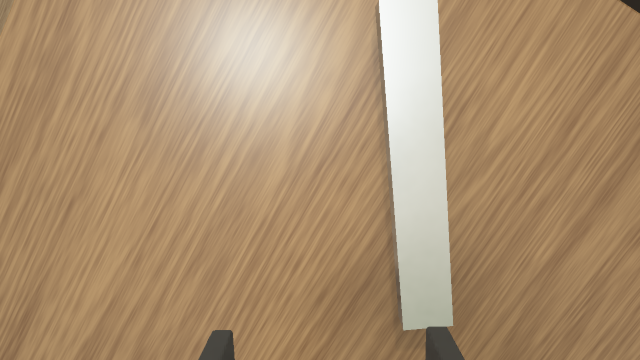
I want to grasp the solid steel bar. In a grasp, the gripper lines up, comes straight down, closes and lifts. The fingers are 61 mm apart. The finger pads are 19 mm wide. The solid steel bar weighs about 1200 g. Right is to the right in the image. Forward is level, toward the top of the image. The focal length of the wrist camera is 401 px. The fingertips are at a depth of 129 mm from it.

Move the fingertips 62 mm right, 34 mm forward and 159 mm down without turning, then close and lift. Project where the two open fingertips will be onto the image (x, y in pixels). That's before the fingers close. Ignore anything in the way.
[371, 171] and [459, 169]

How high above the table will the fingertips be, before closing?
9 mm

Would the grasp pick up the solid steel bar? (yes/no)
yes
